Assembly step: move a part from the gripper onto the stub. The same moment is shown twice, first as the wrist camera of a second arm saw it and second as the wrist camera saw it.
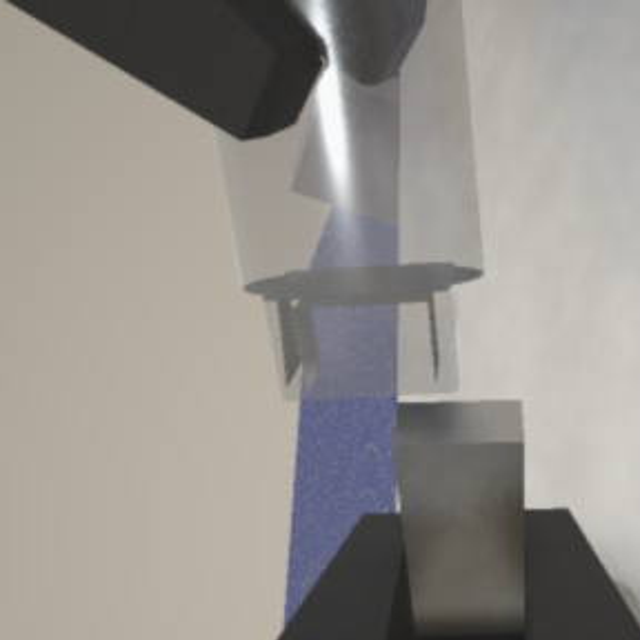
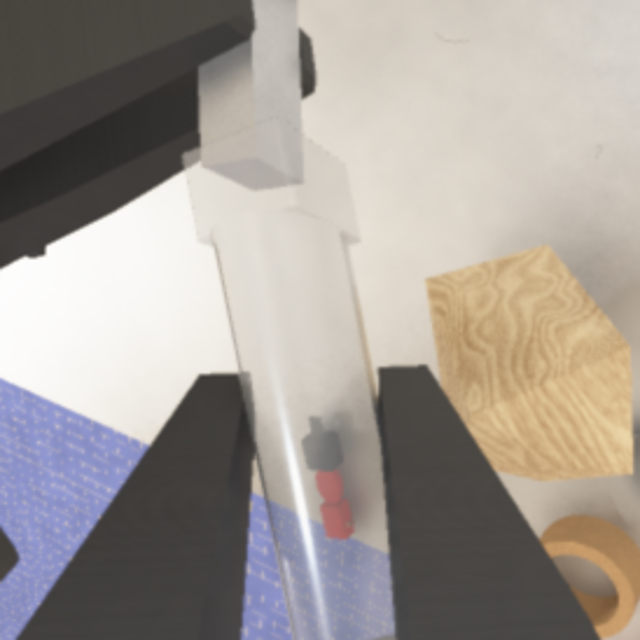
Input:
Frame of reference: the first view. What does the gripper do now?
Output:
Swing the part's back end 11° to the near side, pivoting on its leading end. Shift the part 10.7 mm right and 10.3 mm to the near side. Then push it straight on.

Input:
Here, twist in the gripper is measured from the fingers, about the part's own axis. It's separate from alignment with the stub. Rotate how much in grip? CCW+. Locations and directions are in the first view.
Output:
-24°

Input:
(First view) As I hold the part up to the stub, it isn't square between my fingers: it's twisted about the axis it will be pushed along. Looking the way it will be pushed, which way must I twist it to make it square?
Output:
Clockwise

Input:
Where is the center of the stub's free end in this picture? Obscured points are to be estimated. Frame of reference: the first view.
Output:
(459, 421)

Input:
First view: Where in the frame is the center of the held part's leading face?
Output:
(375, 376)

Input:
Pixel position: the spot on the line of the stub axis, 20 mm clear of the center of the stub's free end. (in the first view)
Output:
(450, 278)

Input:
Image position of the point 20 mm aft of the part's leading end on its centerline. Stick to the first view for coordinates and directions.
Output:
(356, 226)

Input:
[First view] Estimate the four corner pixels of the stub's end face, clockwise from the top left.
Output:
(397, 402), (521, 399), (524, 441), (392, 445)

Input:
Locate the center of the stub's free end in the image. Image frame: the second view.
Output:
(254, 175)

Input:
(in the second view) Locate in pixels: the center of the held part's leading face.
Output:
(268, 159)

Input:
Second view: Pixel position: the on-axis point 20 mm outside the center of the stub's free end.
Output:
(259, 291)

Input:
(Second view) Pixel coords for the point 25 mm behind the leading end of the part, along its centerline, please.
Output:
(298, 314)

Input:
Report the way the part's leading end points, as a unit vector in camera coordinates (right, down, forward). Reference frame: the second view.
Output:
[-0.20, -0.97, 0.14]

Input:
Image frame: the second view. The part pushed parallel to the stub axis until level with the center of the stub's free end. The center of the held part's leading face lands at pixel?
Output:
(267, 147)

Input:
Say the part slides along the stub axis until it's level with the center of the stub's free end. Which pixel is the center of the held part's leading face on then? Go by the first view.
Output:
(377, 388)

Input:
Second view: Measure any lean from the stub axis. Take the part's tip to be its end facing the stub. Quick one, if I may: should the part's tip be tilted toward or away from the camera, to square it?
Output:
Toward
